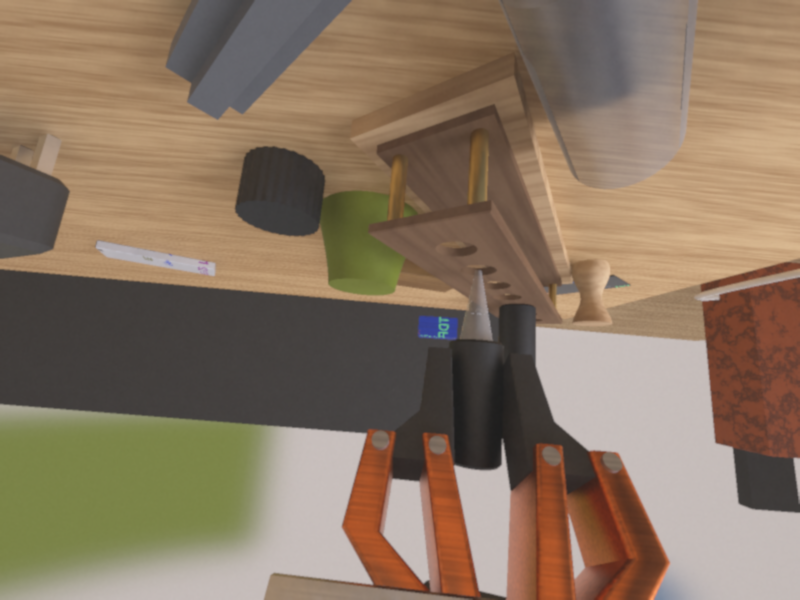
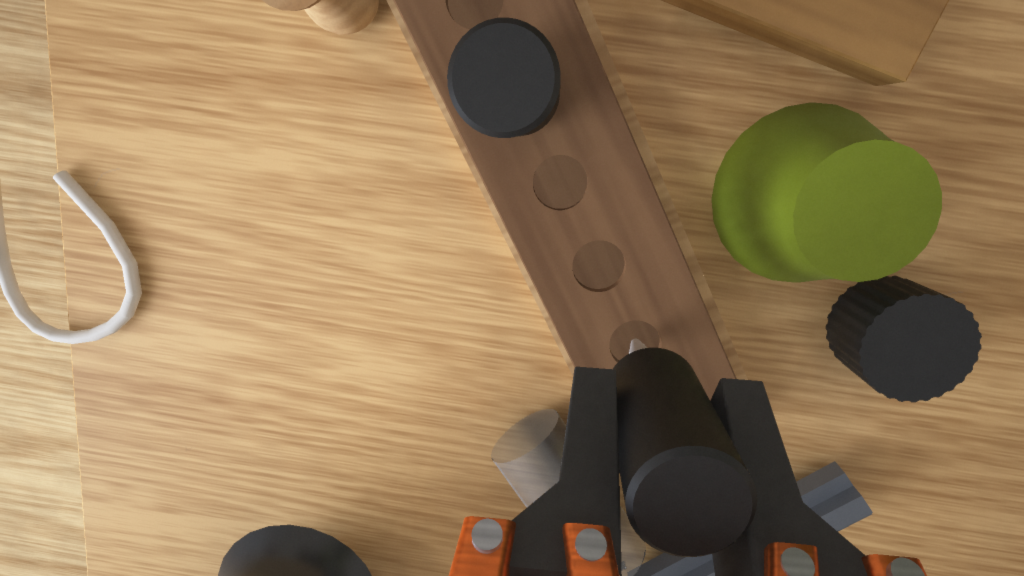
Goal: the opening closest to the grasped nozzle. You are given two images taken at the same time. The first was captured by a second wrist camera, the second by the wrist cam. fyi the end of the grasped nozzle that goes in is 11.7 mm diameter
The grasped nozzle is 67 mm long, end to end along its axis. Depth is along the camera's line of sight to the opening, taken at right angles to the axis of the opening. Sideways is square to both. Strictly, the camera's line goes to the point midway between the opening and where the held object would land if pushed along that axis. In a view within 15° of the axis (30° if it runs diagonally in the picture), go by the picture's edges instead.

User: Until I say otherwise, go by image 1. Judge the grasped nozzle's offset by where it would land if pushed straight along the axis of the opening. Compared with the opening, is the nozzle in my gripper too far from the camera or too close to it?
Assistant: It's too far from the camera.
